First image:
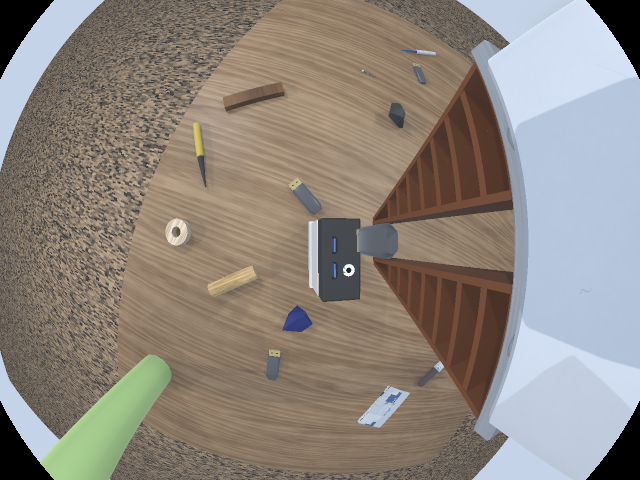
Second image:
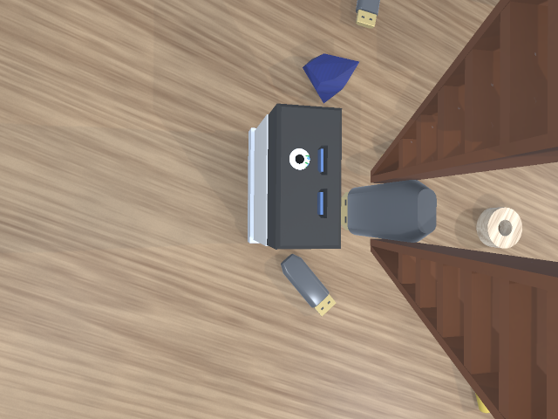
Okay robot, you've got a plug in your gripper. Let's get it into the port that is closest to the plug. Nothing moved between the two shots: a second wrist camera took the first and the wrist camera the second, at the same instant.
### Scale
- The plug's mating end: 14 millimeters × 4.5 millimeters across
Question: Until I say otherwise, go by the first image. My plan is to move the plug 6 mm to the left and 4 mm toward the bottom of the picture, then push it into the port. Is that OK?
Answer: No. Swing the plug's back end 2° to the right, pivoting on its tip. Then make that move, and guide it straight in.
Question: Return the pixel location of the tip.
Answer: (360, 240)
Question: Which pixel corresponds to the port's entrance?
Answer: (335, 245)
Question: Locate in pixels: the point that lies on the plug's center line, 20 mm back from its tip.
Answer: (370, 240)
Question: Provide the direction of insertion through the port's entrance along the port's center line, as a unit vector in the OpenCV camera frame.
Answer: [-0.16, 0.00, 0.99]
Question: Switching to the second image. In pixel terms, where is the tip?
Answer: (346, 211)
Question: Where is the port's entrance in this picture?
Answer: (322, 203)
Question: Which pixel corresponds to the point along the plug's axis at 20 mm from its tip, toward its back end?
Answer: (373, 211)
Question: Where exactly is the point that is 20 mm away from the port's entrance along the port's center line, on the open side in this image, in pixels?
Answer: (337, 202)
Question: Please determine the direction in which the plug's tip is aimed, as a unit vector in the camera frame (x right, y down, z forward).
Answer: [-0.25, 0.00, 0.97]
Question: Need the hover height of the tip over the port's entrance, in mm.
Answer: 45
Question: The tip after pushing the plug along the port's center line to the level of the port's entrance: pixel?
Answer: (310, 211)
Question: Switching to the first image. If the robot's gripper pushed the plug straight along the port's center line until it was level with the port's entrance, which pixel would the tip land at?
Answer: (342, 240)
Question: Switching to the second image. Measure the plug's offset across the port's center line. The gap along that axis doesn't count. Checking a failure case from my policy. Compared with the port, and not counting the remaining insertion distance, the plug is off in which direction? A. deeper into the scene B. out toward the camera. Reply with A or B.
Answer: B
